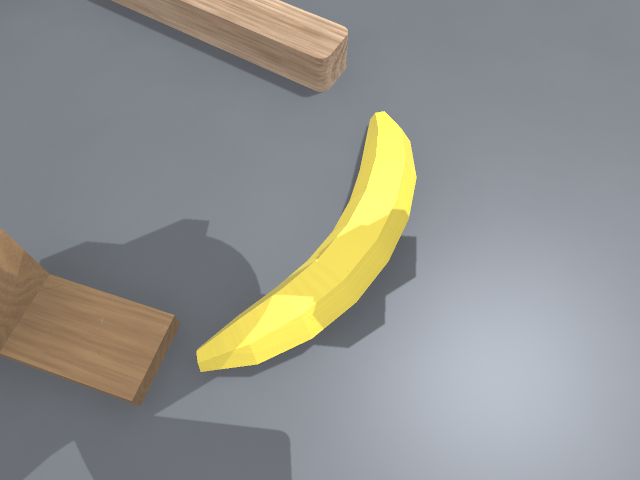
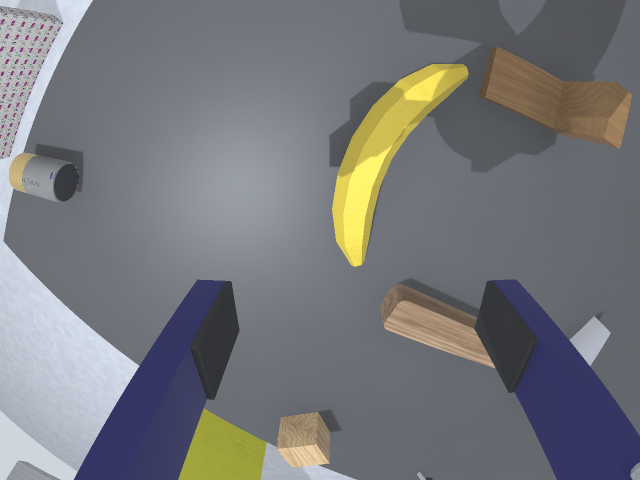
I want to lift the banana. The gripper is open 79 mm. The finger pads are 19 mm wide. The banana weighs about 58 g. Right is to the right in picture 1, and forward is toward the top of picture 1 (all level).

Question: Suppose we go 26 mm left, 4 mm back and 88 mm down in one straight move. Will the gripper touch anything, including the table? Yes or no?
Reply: No
